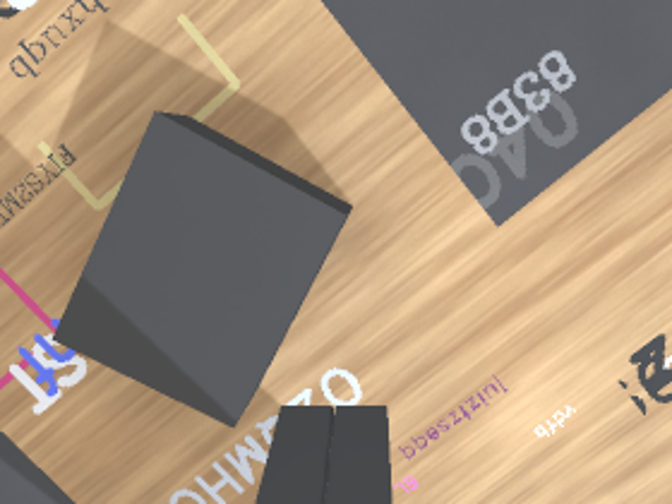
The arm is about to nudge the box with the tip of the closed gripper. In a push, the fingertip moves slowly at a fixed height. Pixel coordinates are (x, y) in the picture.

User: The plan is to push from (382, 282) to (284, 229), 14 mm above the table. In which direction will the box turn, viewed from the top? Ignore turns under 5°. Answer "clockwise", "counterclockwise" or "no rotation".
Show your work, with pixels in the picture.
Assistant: In the picture, it goes mostly left.
The center of mass is at (211, 269).
The push's line passes above the center of mass.
Pushing left, above the center of mass, turns it counterclockwise.
Answer: counterclockwise
